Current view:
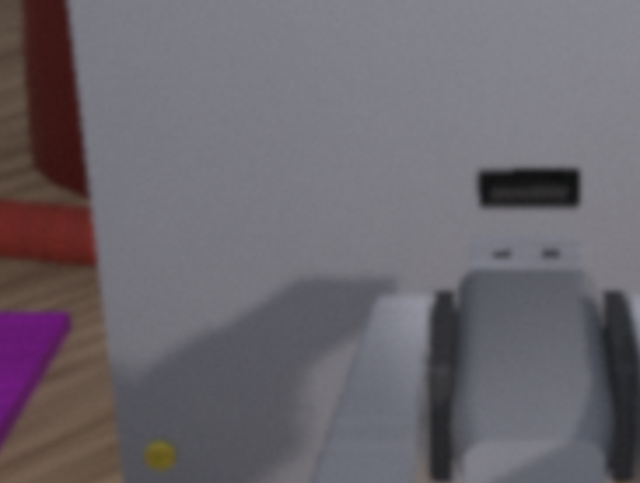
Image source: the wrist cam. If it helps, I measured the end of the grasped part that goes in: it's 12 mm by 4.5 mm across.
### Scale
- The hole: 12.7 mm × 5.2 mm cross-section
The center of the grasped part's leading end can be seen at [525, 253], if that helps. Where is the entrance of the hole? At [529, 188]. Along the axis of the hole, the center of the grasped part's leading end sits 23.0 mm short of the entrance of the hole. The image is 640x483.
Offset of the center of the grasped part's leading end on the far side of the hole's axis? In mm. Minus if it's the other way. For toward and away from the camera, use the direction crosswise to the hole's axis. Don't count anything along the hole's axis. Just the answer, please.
-0.9
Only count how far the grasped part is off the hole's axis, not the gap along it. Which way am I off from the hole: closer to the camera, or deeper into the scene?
Closer to the camera.
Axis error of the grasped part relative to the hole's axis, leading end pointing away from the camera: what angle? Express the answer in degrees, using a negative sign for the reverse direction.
-0.4
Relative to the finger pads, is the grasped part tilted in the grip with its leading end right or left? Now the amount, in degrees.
0.0 degrees
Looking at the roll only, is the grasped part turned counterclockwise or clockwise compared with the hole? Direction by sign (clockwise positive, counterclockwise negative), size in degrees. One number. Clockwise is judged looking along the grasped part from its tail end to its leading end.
0.0
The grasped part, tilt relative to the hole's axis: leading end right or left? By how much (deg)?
right, 1.2 degrees
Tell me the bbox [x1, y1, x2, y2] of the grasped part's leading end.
[471, 234, 580, 271]
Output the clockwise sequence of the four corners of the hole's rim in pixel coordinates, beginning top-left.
[478, 169], [580, 168], [580, 207], [478, 208]
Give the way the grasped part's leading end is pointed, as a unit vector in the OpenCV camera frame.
[0.01, -0.42, 0.91]
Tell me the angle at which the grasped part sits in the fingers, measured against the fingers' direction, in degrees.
0.0 degrees
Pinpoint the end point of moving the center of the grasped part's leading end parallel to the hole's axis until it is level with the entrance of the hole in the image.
[519, 182]
